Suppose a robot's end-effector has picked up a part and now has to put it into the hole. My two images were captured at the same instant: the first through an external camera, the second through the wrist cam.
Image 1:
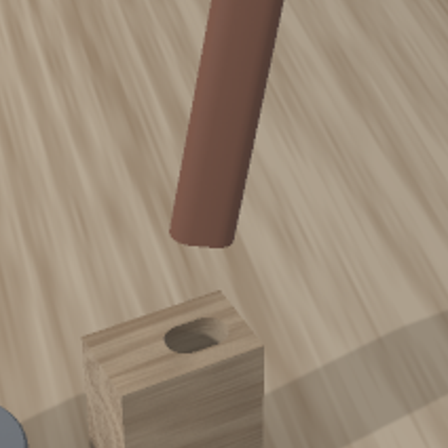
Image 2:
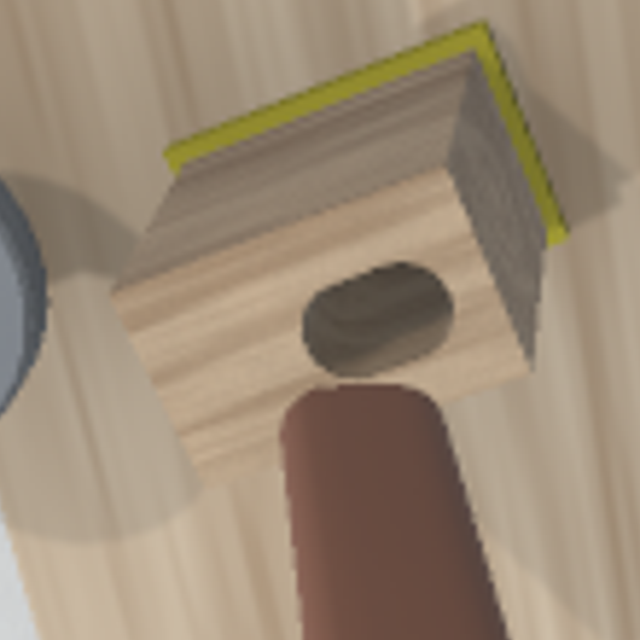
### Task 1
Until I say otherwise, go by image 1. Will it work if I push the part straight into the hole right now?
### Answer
No. Swing the part's rear end 10° left and 3° closer to the camera, pivoting on its leading end. Twist it 23° counterclockwise, as seen from its rear end. Move the part 1.9 mm left and 0.7 mm closer to the camera. Then push it straight in.
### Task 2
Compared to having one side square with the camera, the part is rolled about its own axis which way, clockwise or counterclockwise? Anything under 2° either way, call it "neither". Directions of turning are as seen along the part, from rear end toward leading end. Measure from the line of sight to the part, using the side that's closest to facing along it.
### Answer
Counterclockwise
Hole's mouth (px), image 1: (196, 335)
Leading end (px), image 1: (201, 234)
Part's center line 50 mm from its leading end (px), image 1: (233, 69)
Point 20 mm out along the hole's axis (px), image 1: (195, 279)
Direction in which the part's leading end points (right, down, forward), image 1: [-0.18, 0.82, 0.54]
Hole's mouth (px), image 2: (377, 321)
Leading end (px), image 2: (363, 434)
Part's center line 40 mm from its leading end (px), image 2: (396, 595)
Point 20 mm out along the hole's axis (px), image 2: (359, 386)
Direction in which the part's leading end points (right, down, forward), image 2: [-0.12, -0.47, 0.87]
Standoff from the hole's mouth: 34.4 mm
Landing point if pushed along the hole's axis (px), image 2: (394, 317)
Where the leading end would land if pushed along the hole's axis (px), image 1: (203, 333)
